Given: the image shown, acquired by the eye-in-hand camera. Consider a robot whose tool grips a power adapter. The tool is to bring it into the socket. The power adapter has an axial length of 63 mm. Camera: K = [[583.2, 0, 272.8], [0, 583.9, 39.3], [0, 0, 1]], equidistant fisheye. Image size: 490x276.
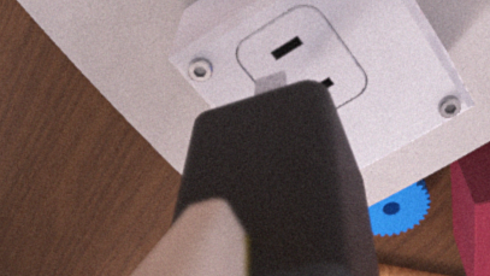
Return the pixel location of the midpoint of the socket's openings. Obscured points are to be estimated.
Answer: [302, 68]
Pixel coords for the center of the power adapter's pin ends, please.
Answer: [281, 101]
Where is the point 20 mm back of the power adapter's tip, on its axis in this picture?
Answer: [281, 159]
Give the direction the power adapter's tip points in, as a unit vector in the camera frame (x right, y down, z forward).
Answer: [0.01, -0.44, 0.90]
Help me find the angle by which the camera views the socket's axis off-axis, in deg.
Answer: 30
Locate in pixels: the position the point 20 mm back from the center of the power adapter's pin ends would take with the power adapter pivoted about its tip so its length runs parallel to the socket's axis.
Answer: [283, 161]
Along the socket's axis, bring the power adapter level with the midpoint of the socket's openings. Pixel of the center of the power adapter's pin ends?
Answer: [281, 77]
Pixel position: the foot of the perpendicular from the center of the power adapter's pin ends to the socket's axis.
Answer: [305, 92]
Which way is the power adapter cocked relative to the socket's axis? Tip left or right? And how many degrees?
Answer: 1° right
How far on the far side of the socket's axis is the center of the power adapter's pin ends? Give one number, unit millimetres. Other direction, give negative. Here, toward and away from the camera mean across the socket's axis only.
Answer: 1.9
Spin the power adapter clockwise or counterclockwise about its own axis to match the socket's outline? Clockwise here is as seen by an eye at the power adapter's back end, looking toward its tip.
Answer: Counterclockwise
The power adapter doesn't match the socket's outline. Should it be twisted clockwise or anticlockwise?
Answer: anticlockwise
